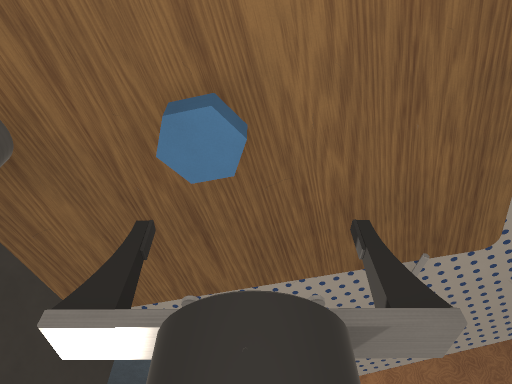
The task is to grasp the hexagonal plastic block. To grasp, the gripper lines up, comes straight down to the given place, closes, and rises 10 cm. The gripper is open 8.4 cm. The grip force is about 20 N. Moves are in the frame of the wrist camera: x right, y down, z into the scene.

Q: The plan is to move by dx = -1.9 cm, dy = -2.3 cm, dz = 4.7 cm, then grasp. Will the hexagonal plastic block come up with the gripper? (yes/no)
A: no

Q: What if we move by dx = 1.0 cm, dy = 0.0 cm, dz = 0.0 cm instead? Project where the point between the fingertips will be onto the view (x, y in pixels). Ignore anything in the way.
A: [277, 224]

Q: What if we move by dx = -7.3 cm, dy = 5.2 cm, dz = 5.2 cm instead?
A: [127, 305]

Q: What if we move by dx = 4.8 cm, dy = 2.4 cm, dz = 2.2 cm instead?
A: [350, 267]

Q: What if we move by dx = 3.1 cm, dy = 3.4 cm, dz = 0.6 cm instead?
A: [322, 300]

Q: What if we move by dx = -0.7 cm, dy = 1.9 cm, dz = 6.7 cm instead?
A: [243, 244]

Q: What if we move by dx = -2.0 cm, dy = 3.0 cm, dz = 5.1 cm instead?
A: [218, 269]

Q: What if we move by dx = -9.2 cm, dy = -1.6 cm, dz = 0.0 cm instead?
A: [38, 186]

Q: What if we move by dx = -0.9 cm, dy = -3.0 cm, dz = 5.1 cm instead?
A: [237, 164]
